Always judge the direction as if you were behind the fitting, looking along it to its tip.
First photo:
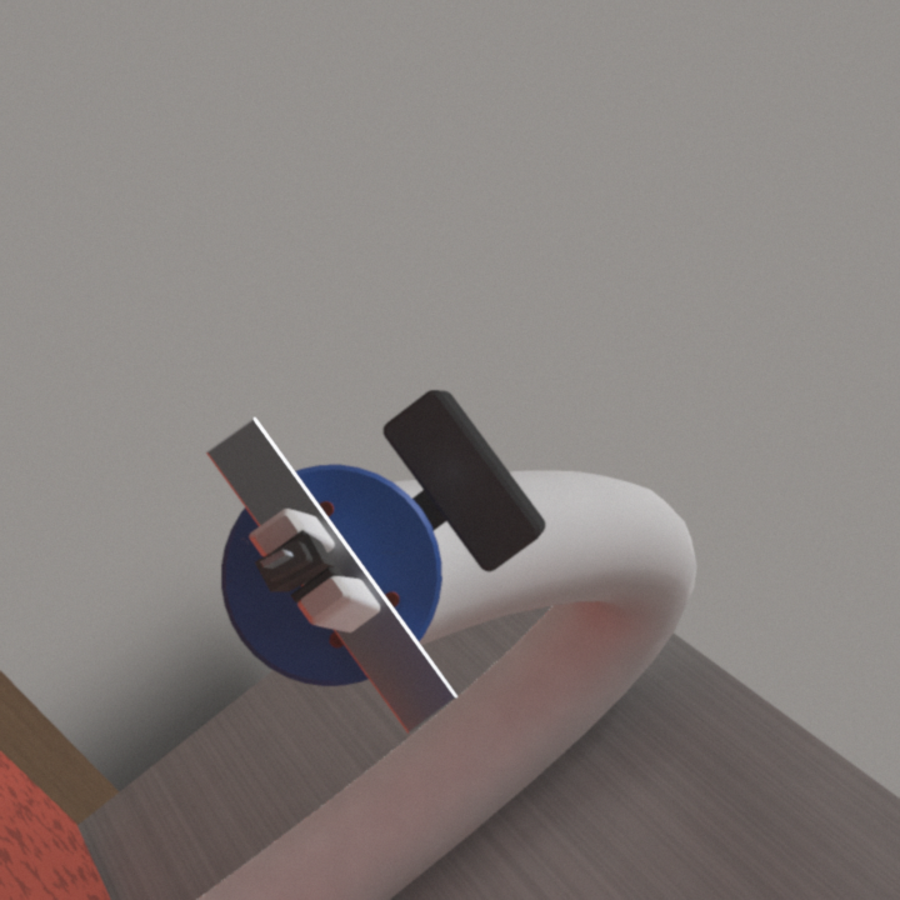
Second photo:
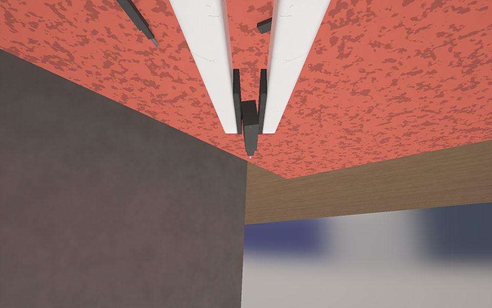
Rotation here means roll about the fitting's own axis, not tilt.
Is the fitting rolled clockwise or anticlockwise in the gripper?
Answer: Anticlockwise
